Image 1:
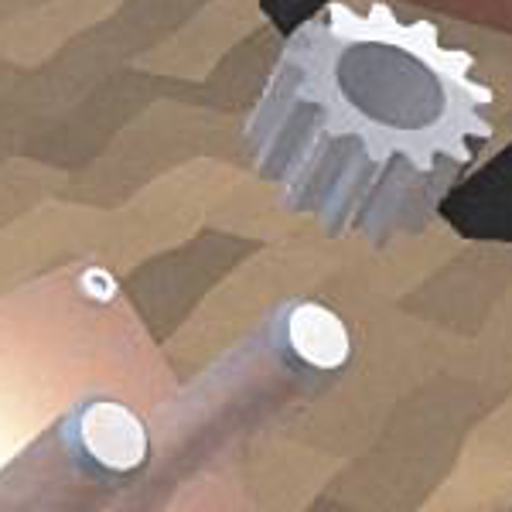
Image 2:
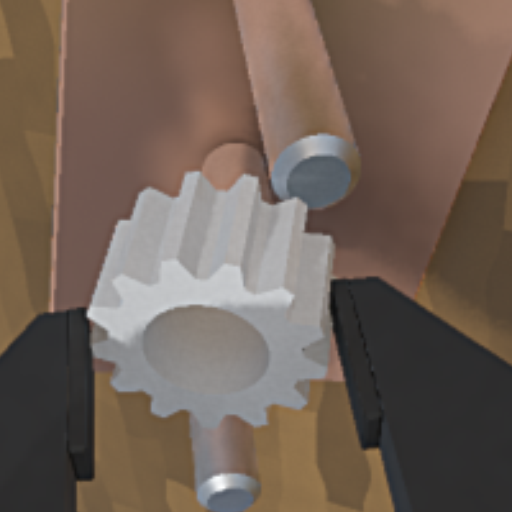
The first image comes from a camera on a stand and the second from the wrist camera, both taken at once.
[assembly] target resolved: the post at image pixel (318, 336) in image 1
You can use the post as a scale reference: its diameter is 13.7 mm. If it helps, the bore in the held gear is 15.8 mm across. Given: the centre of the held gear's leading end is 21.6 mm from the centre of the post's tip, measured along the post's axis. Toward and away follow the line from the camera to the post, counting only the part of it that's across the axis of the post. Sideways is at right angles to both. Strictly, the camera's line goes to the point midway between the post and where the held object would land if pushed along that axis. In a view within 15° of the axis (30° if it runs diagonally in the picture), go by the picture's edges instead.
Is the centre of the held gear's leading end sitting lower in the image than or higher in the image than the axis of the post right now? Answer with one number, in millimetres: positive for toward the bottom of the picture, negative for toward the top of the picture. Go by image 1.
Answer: -16.1
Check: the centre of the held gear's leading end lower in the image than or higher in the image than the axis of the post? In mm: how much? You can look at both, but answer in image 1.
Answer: Higher, 16.1 mm
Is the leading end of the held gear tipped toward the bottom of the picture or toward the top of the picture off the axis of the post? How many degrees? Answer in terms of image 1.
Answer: Down, 14°
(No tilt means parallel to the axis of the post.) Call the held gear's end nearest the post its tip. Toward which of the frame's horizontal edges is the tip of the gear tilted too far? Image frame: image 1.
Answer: Toward the bottom edge
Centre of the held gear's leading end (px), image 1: (346, 161)
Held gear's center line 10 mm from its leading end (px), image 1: (373, 114)
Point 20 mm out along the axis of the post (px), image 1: (397, 272)
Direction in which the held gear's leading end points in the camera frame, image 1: [-0.30, 0.60, 0.74]
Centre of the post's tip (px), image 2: (318, 181)
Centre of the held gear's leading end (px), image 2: (224, 263)
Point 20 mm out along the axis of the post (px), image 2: (341, 270)
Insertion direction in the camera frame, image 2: [-0.08, -0.74, 0.67]
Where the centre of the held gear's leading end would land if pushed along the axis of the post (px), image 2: (210, 165)
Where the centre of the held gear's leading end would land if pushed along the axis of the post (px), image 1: (263, 234)
